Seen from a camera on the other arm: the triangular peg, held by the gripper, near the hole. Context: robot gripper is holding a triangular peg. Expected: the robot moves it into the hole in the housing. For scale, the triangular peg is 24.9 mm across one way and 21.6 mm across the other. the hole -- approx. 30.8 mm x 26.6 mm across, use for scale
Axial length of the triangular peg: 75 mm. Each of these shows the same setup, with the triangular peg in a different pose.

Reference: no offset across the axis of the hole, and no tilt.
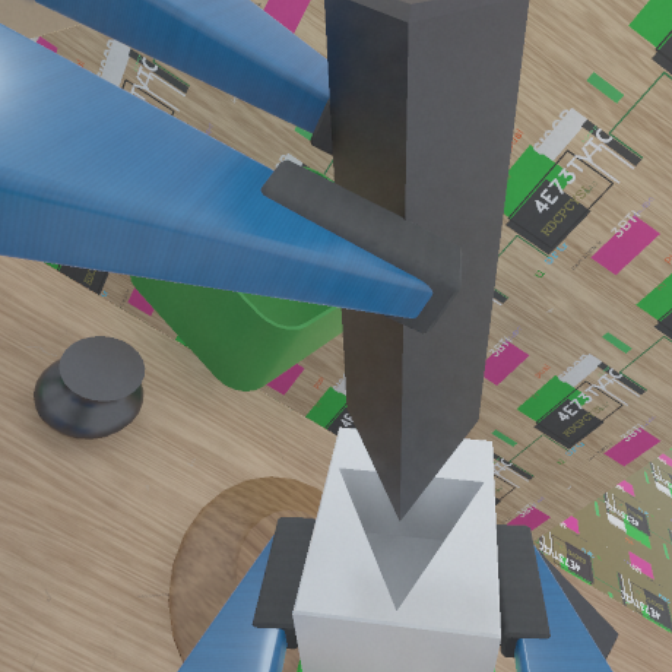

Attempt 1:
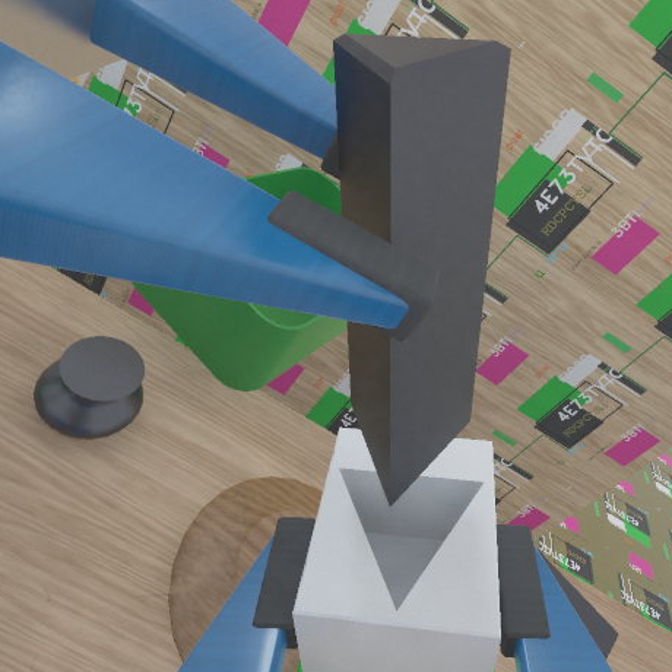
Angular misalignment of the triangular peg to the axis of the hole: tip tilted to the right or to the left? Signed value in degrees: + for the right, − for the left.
0.0
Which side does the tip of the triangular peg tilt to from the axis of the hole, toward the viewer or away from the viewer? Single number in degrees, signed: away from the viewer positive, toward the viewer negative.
0.0
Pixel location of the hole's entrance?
(406, 514)
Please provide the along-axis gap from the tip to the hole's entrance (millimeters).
11.4 mm

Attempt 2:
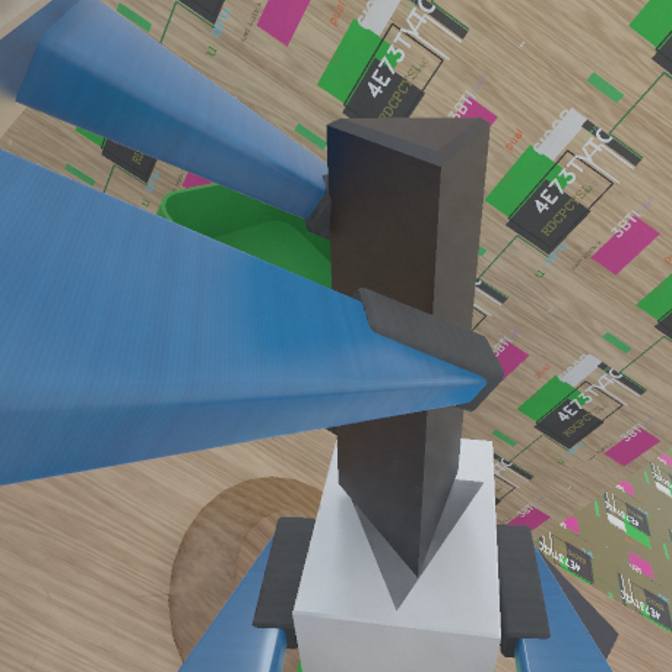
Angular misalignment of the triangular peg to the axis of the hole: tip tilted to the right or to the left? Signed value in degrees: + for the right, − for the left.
-0.5
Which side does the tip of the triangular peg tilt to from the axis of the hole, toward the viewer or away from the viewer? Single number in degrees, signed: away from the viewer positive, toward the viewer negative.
-5.9
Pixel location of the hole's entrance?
(406, 514)
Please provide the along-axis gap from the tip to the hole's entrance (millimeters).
1.0 mm

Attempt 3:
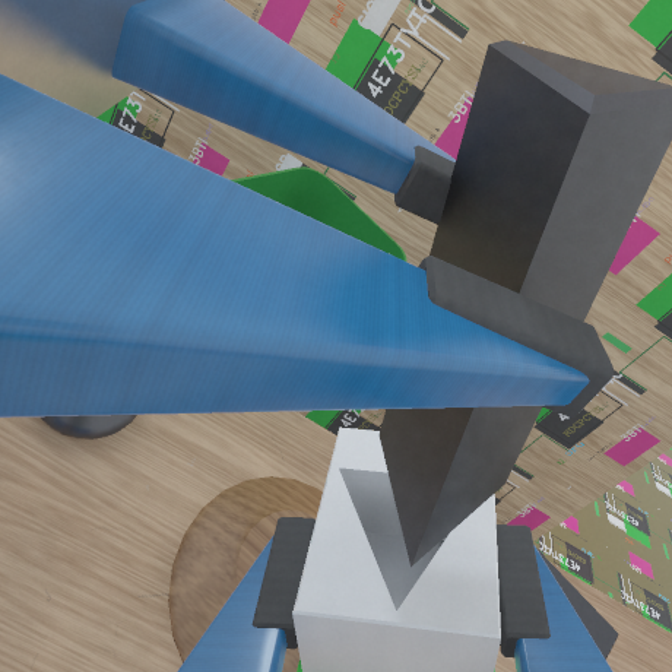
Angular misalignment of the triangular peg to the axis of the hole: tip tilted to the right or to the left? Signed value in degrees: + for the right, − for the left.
-11.3
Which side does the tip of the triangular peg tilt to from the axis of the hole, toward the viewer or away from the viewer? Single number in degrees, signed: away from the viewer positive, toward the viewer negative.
-0.9
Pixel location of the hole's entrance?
(406, 514)
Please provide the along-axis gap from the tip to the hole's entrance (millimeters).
12.7 mm

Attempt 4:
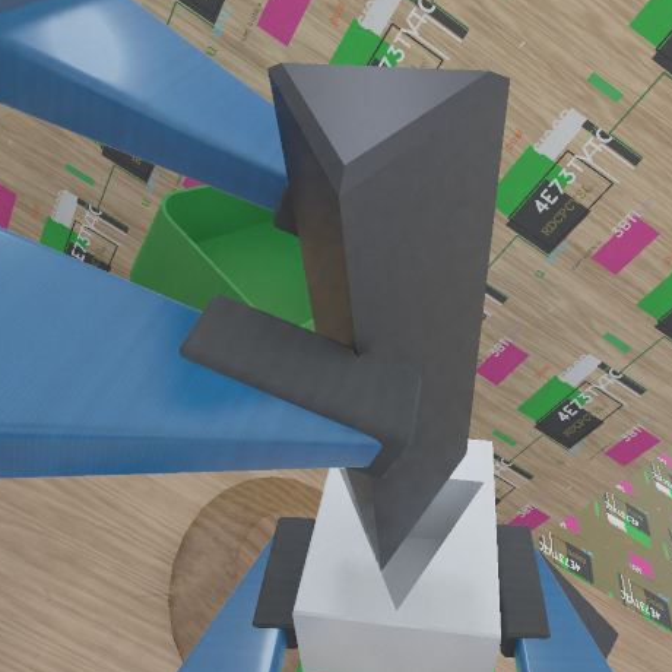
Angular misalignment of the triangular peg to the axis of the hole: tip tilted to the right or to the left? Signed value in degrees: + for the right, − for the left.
1.5
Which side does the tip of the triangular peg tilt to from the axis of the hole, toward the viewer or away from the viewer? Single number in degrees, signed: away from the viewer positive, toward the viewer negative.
9.8
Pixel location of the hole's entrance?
(406, 514)
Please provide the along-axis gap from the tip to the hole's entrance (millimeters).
12.9 mm
